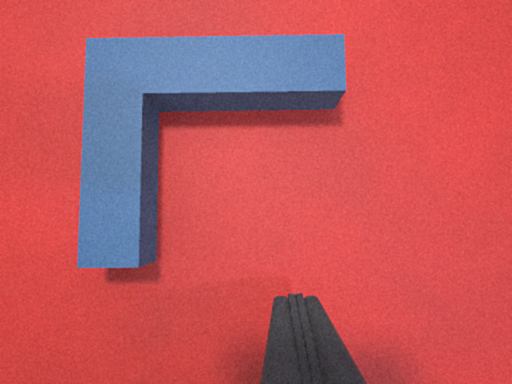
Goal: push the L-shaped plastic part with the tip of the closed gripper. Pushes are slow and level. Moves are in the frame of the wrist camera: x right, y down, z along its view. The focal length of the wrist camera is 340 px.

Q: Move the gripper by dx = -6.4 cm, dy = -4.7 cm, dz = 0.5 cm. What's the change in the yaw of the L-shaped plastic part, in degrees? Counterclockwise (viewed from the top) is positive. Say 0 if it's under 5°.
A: -35

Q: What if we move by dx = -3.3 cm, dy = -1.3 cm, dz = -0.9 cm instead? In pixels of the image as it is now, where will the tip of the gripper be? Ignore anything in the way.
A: [174, 278]

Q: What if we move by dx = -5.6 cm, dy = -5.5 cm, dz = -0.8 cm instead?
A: [88, 120]
